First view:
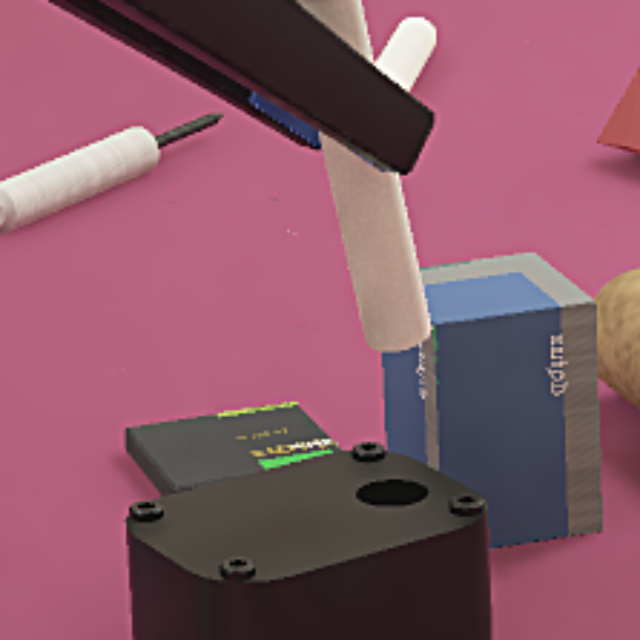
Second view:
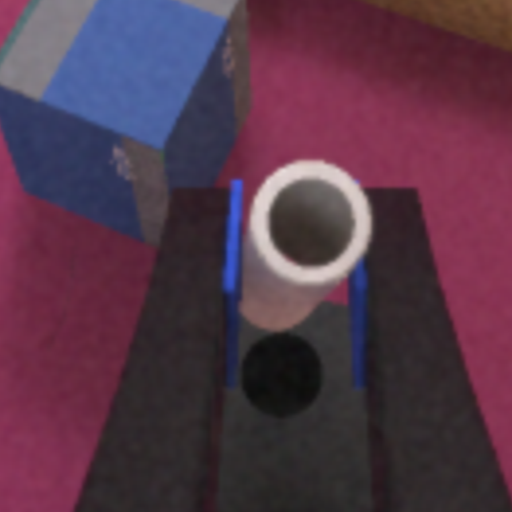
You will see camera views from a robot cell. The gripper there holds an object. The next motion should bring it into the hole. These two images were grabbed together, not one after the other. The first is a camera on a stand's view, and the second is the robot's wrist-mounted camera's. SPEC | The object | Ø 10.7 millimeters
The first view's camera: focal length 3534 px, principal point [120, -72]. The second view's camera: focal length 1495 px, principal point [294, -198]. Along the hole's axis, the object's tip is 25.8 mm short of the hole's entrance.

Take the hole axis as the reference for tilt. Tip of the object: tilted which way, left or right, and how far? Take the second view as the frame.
3° to the left

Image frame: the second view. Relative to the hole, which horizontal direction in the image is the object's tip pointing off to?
Left
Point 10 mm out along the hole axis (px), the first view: [389, 434]
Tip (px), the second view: [275, 285]
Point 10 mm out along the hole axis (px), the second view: [281, 351]
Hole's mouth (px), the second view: [281, 374]
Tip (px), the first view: [398, 333]

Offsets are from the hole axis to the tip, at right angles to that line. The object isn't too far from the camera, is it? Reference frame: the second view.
Yes, it is.

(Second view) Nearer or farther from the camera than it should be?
farther
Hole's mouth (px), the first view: [392, 493]
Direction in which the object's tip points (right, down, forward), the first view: [0.22, 0.89, 0.41]

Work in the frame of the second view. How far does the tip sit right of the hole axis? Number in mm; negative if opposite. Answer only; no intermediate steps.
-1

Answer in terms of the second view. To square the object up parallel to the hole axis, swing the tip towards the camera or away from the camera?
Towards
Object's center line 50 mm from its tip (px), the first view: [337, 57]
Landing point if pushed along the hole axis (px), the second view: [277, 349]
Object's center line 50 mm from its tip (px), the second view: [301, 239]
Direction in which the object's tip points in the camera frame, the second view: [-0.06, 0.39, 0.92]
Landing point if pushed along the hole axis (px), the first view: [404, 486]
